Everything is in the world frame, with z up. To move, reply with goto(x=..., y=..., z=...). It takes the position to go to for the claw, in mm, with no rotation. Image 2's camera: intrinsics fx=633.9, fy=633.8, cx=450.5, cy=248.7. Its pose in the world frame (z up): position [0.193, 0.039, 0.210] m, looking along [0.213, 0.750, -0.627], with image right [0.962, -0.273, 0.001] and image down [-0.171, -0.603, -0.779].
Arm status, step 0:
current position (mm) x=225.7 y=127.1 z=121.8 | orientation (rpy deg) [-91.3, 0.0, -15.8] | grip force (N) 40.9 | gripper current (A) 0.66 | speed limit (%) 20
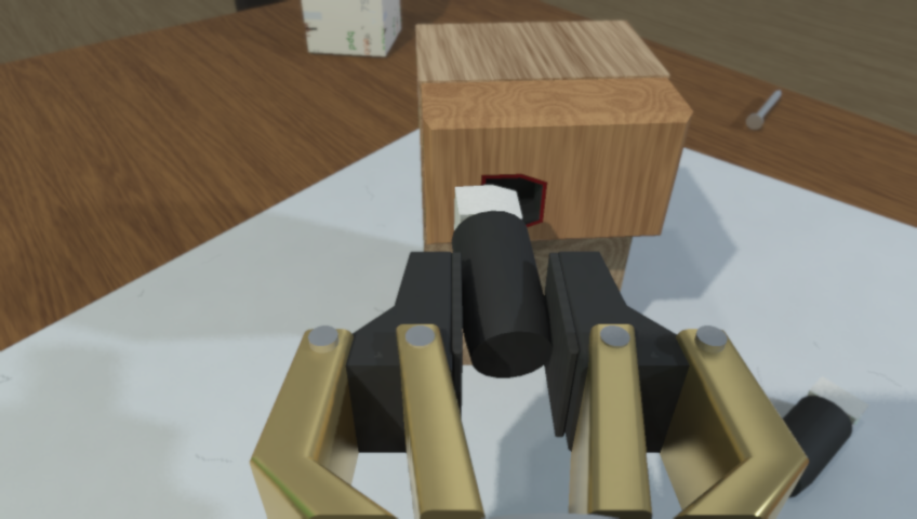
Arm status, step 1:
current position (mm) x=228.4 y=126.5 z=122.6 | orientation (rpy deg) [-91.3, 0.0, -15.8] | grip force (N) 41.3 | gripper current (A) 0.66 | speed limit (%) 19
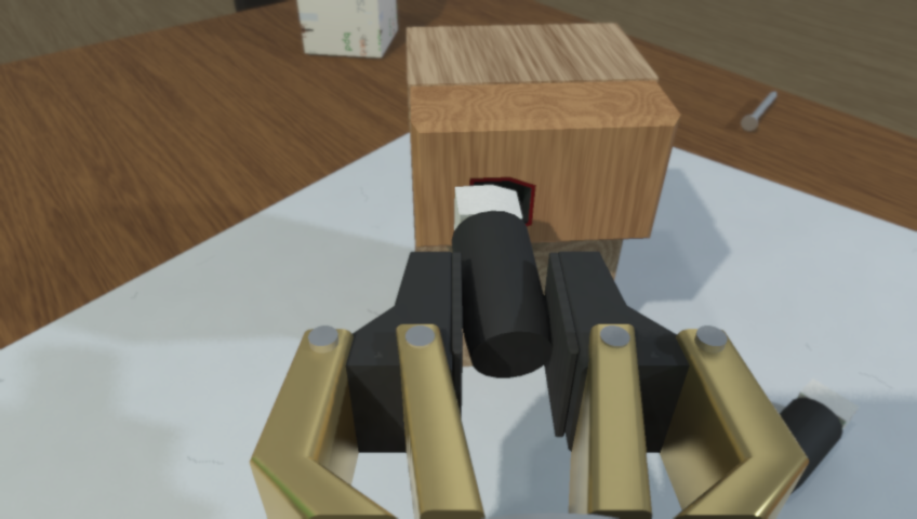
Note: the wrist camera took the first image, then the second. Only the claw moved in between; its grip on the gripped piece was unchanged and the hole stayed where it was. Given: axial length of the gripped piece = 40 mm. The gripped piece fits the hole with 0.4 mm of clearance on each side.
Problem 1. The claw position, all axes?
x=228.4 y=126.5 z=122.6
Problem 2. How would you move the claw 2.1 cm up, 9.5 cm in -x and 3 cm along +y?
goto(x=133.4, y=156.5, z=143.6)
